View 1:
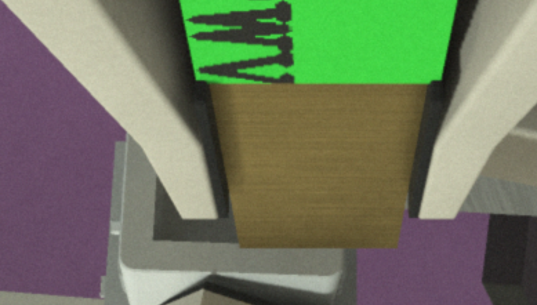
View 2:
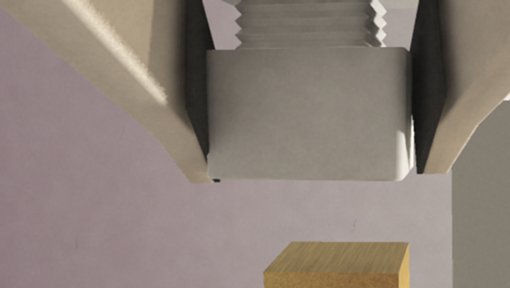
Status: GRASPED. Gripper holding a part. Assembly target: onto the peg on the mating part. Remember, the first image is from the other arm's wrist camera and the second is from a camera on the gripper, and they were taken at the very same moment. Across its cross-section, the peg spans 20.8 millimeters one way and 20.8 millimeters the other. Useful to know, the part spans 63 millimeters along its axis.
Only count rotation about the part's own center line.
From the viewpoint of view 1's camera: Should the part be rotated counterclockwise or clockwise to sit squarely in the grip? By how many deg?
clockwise, 9.6 degrees

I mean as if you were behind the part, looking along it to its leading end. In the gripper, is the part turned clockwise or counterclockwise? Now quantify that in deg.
clockwise, 9.6 degrees

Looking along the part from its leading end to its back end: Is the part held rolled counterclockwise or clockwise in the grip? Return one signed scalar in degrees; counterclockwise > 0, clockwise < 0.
9.6
